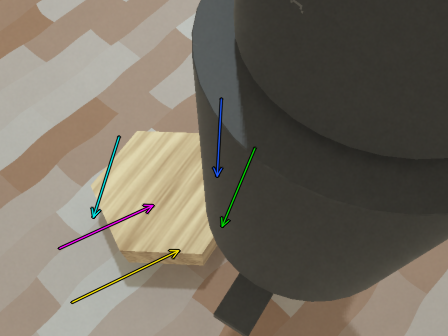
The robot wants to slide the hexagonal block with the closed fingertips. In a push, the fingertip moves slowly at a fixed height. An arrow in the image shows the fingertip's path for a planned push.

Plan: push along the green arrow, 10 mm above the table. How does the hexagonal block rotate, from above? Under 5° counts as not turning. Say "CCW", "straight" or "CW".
CW
